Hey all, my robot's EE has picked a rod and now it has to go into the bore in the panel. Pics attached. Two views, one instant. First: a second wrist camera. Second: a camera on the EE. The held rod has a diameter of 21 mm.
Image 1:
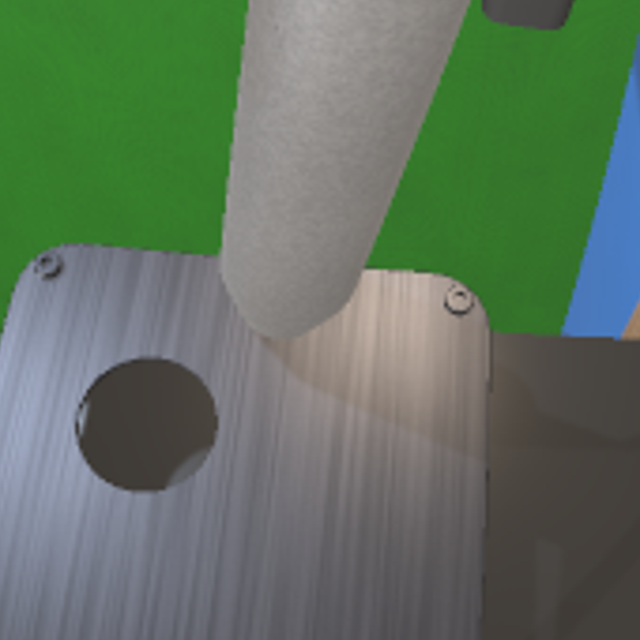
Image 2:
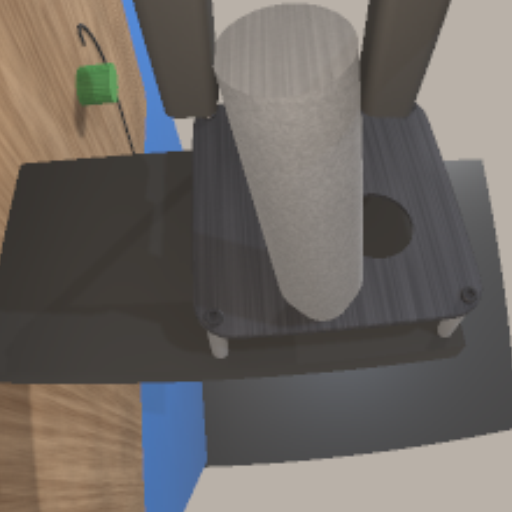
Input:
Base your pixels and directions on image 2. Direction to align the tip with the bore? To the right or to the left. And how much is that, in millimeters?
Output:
9.0 mm right

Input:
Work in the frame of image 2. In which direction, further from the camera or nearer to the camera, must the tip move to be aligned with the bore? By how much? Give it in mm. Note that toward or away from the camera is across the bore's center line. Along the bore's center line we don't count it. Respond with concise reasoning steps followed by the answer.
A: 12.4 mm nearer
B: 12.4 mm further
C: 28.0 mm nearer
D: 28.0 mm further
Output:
Image 2: tip at (323, 296), bore at (375, 224)
Image 1: tip at (281, 299), bore at (145, 423)
Let g be the gap along the axis, d the offset away from image 2's camera, and s the offset to the right in image 2
s ≈ -9.0 mm
In image 2 it looks -21.9 mm out along the axis: 0.58 g + 0.82 d + 0.04 s = -21.9
In image 1 it looks 6.1 mm out along the axis: 0.36 g - 0.45 d + 0.82 s = 6.1
Solving: g = 2.4 mm, d = -28.0 mm
Answer: D

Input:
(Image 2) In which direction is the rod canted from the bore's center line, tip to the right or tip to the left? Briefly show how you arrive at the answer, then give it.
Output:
Tip at (323, 296)
50 mm back along its center line: (306, 182)
If it were straight, that would be at (347, 177)
The difference has a component of 37.5 px to the left
At about 5.35 px/mm, that's 37.5 / 5.35 = 7.0 mm
Its tail end leans asin(7.0 / 50) = 8° that way, so its tip points to the right
Answer: right

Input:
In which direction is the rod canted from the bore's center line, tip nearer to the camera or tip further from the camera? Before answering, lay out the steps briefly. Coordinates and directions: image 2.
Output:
Tip at (323, 296)
50 mm back along its center line: (306, 182)
If it were straight, that would be at (347, 177)
The difference has a component of 13.3 px nearer to the camera
At about 4.21 px/mm, that's 13.3 / 4.21 = 3.2 mm
Its tail end leans asin(3.2 / 50) = 4° that way, so its tip points further from the camera
Answer: further
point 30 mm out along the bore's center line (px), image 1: (102, 349)
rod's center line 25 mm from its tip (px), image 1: (300, 222)
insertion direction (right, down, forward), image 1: [0.01, 0.58, 0.82]
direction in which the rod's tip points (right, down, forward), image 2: [0.17, 0.56, 0.81]
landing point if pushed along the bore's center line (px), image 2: (322, 300)
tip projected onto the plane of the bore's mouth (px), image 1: (281, 306)

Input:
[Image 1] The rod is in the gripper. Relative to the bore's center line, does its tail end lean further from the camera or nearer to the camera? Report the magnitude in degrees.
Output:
3 deg nearer

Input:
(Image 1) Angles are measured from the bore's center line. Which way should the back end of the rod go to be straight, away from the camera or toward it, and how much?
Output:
Away from the camera, 3 degrees.

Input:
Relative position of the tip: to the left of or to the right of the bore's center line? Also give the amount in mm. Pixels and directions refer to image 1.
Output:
26.5 mm right

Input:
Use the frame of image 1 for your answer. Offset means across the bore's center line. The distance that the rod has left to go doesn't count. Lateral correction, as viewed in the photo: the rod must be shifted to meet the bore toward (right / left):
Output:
Left
